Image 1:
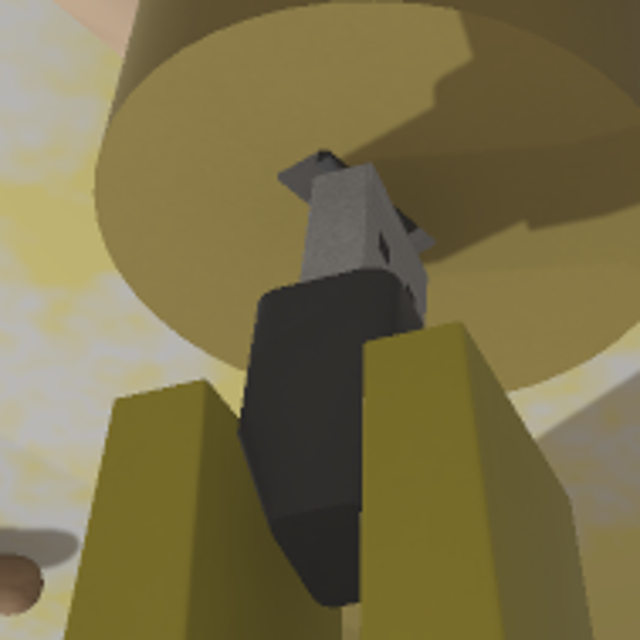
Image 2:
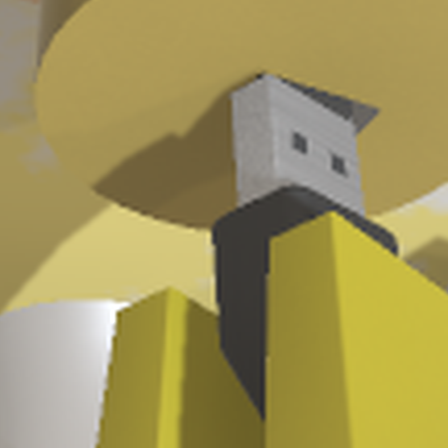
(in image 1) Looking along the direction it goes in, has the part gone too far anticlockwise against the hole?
No
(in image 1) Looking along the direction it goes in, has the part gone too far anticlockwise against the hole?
No
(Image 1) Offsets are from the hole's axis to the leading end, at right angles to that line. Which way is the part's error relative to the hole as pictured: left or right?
Right
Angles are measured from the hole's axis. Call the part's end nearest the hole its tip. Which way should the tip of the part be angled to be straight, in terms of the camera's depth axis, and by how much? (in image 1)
Toward the camera, 4°
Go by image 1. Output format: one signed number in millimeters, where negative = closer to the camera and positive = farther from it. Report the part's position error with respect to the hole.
0.9
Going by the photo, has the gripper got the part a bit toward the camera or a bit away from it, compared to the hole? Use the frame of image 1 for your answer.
A bit away from the camera, 0.9 mm.
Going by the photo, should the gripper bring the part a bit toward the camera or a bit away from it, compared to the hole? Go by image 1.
A bit toward the camera, 0.9 mm.
